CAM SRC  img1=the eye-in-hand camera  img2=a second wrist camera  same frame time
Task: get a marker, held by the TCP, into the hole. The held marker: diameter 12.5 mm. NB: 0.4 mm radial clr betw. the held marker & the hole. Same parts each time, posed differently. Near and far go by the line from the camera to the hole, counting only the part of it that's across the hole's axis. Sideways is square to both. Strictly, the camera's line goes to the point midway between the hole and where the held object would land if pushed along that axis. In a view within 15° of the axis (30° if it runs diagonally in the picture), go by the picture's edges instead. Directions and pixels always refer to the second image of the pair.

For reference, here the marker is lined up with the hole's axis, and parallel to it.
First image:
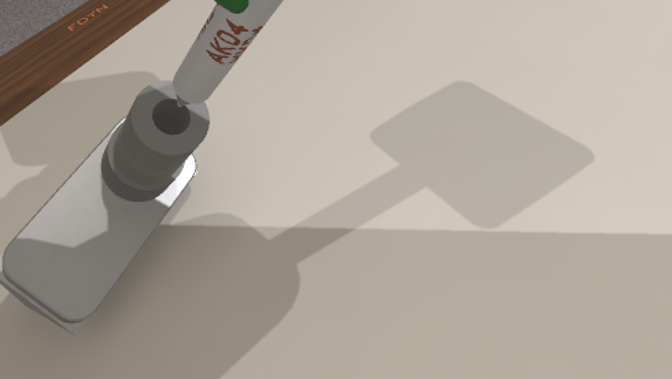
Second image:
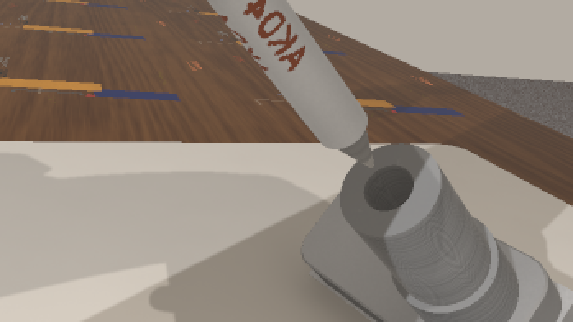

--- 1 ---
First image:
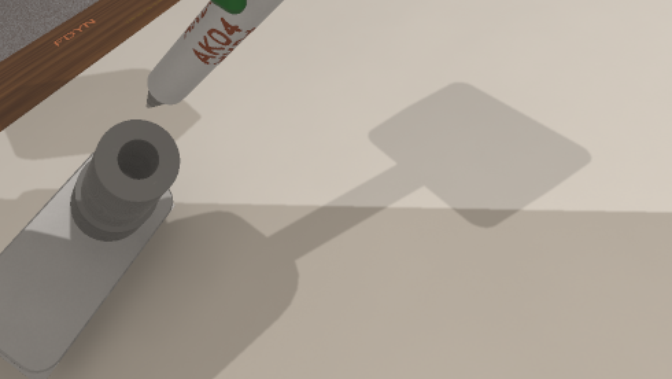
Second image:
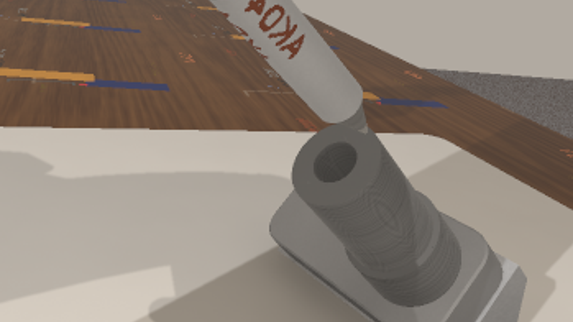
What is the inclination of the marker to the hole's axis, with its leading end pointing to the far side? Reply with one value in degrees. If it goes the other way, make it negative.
8

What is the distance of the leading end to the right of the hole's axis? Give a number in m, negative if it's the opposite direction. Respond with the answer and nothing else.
0.012

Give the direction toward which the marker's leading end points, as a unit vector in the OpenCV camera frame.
[0.54, 0.54, 0.65]
